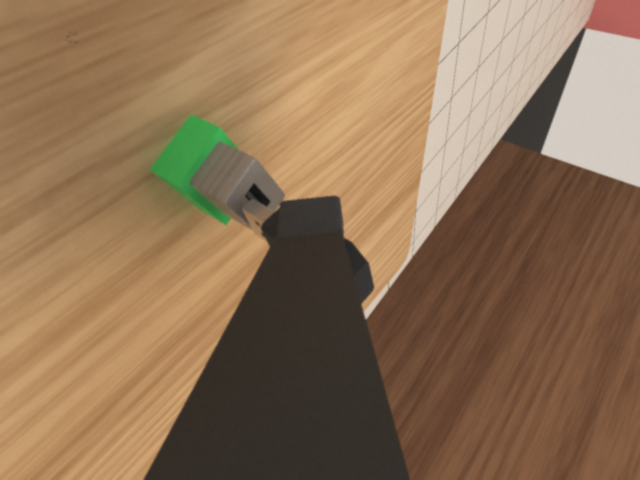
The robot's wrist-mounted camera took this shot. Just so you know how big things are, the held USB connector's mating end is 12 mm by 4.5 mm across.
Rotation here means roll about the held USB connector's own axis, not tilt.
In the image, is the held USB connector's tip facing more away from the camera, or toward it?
away
